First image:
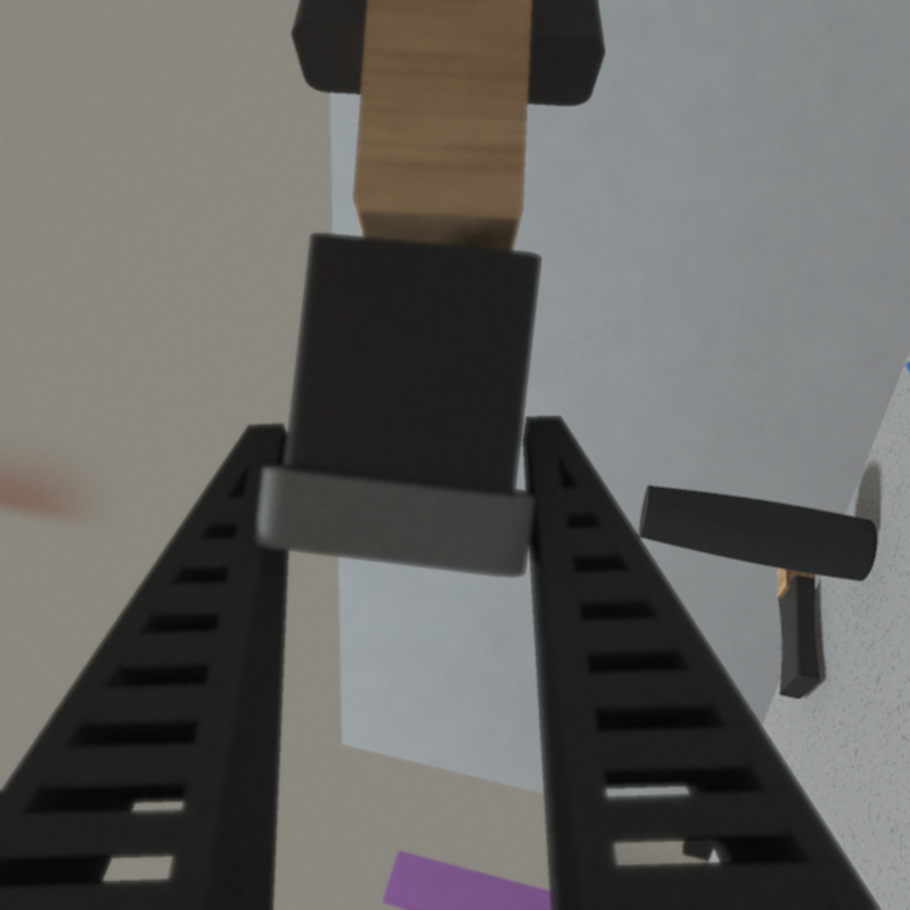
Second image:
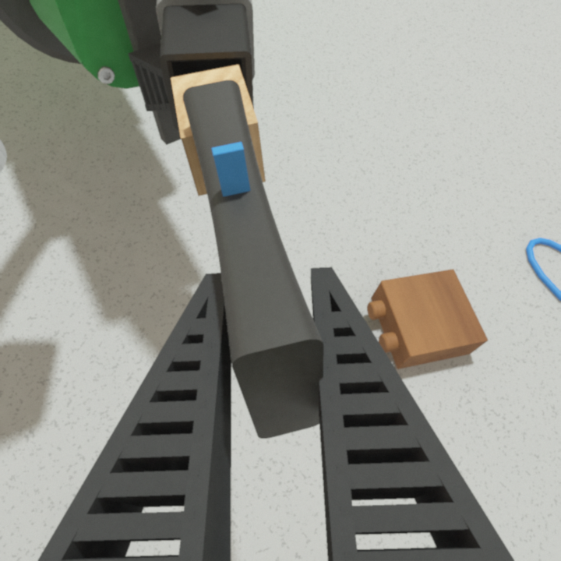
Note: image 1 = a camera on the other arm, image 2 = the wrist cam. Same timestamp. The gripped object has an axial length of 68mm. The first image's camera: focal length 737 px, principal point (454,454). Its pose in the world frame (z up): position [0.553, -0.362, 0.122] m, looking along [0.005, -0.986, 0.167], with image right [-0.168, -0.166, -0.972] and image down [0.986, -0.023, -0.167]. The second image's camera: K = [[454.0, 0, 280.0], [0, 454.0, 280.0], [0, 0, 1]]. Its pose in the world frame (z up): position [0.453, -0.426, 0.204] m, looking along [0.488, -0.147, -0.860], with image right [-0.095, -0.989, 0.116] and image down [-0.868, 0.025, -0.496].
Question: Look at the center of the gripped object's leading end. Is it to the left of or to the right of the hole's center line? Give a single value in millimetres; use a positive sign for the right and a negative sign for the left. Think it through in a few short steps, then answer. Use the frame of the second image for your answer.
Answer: Tip at (211,100), hole at (210,93)
Gap along the axis ≈ 2.3 mm
Pushed straight in, it lands at (210,93)
Its miss has a component of 0.4 px to the right
Scale that way ≈ 4.67 px/mm
Offset = 0.4 / 4.67 = 0.1 mm
=> 0.1

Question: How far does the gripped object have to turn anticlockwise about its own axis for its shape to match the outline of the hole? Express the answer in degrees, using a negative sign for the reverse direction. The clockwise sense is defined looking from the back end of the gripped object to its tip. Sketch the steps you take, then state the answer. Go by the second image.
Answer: Across its tip, its midline runs from (180,106) to (241,94)
Matched to the hole, that would run from (180,104) to (241,96)
So it's rolled about 5° anticlockwise
=> -5

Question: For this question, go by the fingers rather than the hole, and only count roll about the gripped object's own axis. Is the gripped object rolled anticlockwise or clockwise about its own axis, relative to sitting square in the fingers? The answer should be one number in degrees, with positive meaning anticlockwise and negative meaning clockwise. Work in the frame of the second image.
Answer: 1

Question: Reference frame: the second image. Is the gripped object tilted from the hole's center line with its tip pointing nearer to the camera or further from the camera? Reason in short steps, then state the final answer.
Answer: Tip at (211,100)
50 mm back along its center line: (257,284)
If it were straight, that would be at (217,302)
The difference has a component of 13.9 px nearer to the camera
At about 3.42 px/mm, that's 13.9 / 3.42 = 4.1 mm
Its back end leans asin(4.1 / 50) = 5° that way, so its tip points further from the camera
=> further

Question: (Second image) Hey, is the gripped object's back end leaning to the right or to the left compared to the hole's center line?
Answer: right

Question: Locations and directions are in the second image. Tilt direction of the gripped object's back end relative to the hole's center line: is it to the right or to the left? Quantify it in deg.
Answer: 7° right
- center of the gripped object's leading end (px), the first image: (438,248)
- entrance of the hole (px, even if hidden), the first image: (435,273)
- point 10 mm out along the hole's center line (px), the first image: (447,162)
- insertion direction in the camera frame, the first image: [-0.11, 0.99, 0.00]
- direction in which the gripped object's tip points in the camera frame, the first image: [-0.05, 0.99, -0.14]
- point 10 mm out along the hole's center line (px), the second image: (211,124)
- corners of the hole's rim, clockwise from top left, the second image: (171,64), (241,61), (245,119), (182,123)
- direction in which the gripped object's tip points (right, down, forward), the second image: [-0.23, -0.78, 0.58]
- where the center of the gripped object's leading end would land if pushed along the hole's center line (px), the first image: (435,273)

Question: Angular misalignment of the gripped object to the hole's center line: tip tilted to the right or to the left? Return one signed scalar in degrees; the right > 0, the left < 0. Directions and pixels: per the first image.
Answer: 3
